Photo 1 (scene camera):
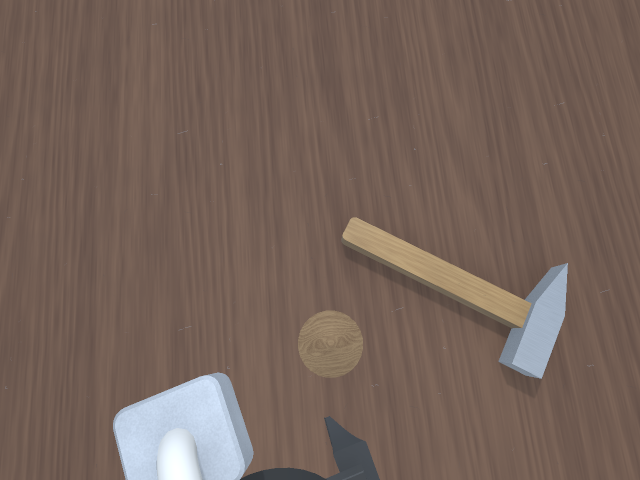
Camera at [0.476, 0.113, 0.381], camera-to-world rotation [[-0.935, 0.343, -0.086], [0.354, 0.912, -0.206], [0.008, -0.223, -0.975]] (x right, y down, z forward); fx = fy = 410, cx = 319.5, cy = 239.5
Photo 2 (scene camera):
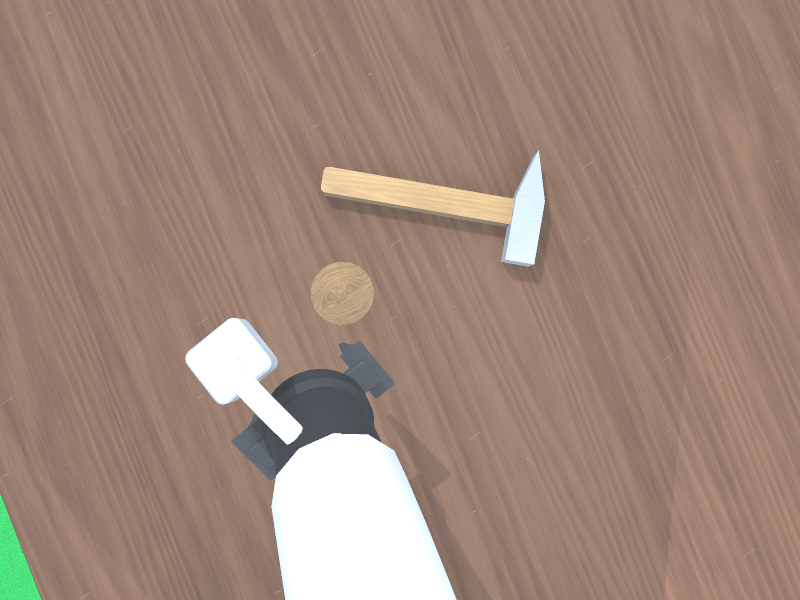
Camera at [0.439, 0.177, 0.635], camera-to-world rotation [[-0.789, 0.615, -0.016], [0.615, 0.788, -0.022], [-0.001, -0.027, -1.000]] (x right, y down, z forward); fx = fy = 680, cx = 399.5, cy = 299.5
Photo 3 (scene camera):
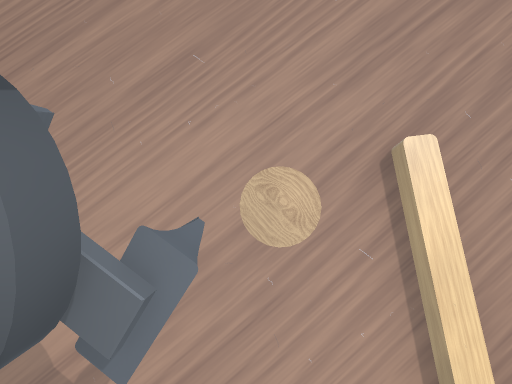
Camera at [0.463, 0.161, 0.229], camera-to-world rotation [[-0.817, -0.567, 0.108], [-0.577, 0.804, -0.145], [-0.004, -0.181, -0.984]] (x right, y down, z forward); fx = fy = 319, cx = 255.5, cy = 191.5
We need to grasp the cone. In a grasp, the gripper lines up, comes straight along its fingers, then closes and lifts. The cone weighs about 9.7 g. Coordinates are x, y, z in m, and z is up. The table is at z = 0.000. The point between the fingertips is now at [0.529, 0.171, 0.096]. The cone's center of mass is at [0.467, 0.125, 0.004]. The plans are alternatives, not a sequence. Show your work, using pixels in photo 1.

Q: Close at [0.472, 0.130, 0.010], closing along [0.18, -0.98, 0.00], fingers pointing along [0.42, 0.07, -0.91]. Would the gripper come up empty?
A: Open fingertips: [304, 312] and [350, 391]
Their height above the table: 0.010 m
Way in: clear.
The fingers overlap it by 0.009 m from their tips.
They meet a corner or a slope.
That's too steep for friction to hold.
Answer: Yes.

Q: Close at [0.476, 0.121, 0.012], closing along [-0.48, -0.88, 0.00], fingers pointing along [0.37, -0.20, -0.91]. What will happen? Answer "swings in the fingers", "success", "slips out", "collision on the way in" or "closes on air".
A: Open fingertips: [313, 388] and [325, 297]
Their height above the table: 0.012 m
Way in: clear.
The fingers overlap it by 0.008 m from their tips.
They meet a corner or a slope.
That's too steep for friction to hold.
Answer: slips out
